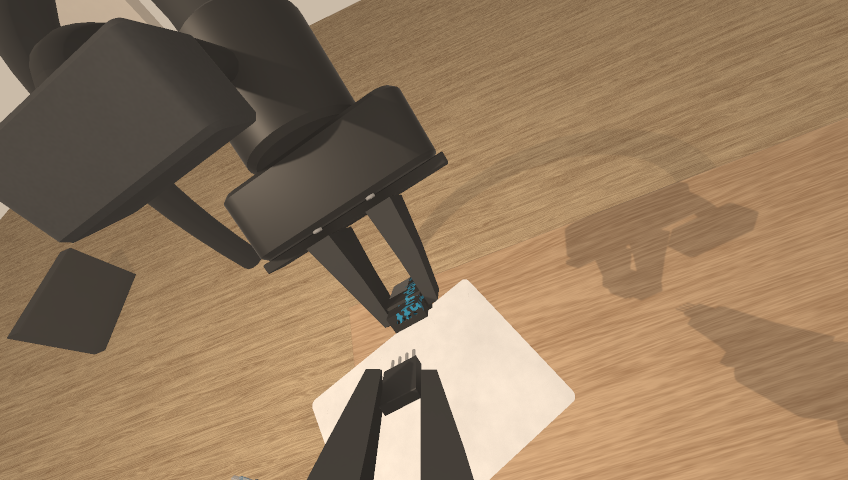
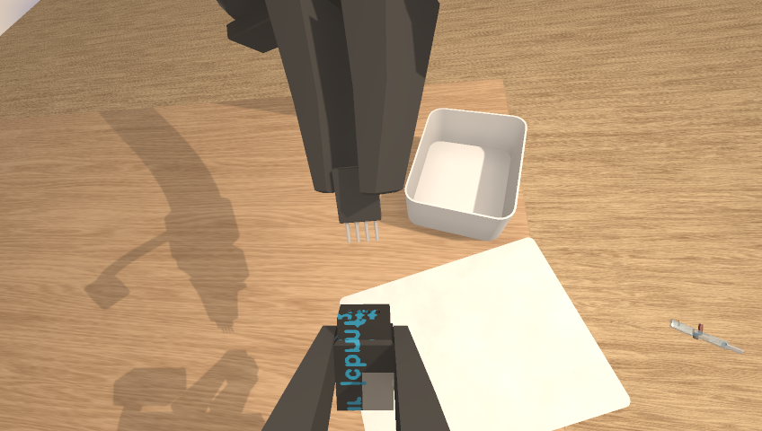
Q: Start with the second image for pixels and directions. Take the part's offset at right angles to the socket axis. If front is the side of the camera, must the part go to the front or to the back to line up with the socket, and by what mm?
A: To the front, 2.4 mm.
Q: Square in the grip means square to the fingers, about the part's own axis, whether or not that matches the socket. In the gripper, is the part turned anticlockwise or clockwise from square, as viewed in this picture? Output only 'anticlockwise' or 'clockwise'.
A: anticlockwise
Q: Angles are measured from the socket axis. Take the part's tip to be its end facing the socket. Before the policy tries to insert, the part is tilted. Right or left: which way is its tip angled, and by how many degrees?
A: Right, 5 degrees
